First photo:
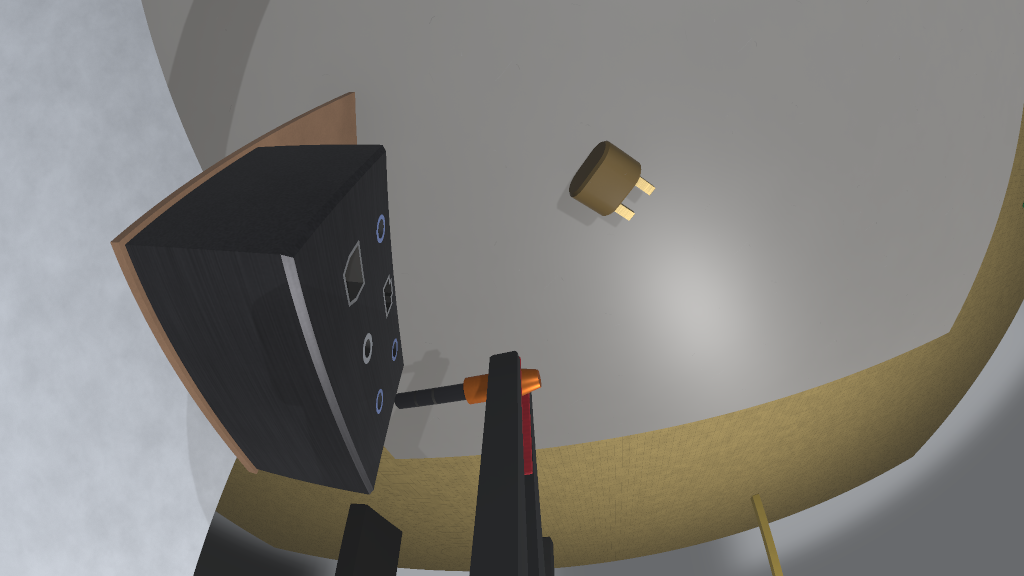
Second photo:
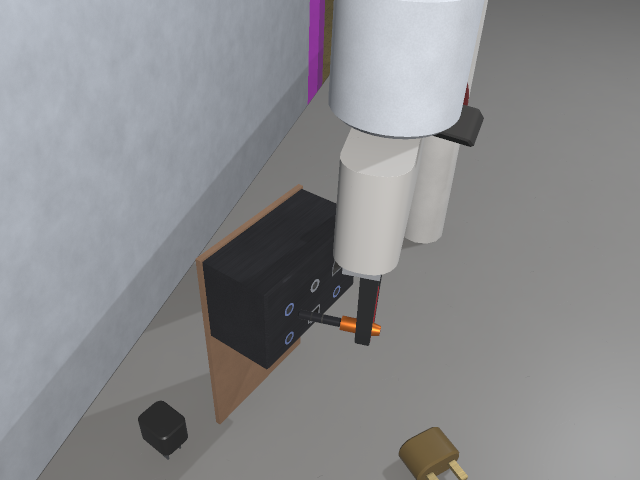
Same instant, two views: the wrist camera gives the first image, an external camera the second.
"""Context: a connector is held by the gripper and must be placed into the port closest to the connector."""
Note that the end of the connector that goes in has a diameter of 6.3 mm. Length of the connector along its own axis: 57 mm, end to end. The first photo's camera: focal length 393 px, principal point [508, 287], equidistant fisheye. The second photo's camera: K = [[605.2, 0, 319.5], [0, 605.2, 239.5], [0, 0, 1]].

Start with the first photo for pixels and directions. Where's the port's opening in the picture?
[379, 401]
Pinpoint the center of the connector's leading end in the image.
[397, 401]
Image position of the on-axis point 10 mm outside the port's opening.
[403, 404]
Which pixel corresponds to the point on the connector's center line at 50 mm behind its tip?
[521, 381]
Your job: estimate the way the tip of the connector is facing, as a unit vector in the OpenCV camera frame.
[-0.96, 0.22, 0.16]
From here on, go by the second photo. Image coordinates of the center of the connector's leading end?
[298, 313]
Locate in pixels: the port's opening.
[289, 309]
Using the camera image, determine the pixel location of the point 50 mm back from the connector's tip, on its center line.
[370, 328]
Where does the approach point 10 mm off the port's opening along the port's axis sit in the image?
[301, 315]
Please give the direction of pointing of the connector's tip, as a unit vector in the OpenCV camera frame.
[-0.97, -0.18, 0.16]
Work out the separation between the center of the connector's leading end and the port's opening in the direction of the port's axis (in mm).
7 mm
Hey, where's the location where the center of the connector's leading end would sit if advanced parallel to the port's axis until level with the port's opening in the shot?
[290, 309]
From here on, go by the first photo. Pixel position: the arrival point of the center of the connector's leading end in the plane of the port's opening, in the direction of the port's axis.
[379, 399]
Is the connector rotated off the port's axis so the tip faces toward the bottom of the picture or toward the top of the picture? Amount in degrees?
down, 13°
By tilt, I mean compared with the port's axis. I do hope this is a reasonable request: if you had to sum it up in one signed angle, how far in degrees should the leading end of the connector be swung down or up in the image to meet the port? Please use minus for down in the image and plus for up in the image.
+13°
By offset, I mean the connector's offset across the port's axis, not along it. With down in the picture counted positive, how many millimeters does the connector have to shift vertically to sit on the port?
1 mm
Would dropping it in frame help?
Yes
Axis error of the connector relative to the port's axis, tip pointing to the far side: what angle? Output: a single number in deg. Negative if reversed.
17
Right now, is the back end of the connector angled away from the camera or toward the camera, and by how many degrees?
Toward the camera, 17 degrees
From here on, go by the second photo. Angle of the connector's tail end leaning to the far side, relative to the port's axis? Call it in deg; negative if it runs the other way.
14
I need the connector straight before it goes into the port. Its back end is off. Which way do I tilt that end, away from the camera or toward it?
Toward the camera.
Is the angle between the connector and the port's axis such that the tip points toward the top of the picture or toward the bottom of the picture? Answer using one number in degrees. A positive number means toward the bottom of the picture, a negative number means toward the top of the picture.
16
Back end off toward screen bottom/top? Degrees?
Toward screen top, 16°
